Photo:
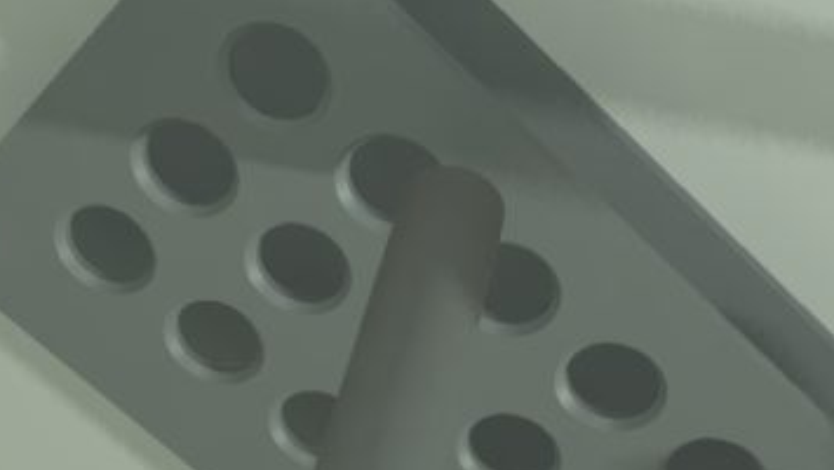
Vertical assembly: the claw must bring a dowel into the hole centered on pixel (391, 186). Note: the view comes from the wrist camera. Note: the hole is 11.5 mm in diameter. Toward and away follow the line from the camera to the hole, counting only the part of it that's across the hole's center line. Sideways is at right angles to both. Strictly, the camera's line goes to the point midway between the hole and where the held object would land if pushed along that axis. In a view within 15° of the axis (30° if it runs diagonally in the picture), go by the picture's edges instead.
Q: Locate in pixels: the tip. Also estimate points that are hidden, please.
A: (455, 201)

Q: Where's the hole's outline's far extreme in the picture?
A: (374, 223)

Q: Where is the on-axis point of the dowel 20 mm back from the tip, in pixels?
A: (419, 325)

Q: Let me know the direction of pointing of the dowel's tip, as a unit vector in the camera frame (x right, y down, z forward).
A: [0.20, -0.69, 0.69]

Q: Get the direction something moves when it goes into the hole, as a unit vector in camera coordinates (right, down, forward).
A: [0.27, -0.61, 0.74]

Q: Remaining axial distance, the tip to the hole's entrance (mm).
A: 7.9 mm

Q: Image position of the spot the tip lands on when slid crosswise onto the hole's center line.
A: (372, 223)

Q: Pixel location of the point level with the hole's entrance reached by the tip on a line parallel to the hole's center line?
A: (472, 163)

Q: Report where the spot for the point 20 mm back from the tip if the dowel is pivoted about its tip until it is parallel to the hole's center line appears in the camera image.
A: (406, 307)

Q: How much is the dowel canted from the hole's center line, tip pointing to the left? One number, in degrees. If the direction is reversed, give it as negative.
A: 6

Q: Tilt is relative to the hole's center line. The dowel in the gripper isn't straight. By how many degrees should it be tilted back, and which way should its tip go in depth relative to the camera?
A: 4°, tip away from the camera

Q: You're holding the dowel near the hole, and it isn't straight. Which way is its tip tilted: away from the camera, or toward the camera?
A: toward

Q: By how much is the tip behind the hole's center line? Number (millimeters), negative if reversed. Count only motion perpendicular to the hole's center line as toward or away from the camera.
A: -7.6

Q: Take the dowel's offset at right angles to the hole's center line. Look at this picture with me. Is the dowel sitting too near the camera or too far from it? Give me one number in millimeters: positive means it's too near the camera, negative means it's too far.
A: +7.6 mm
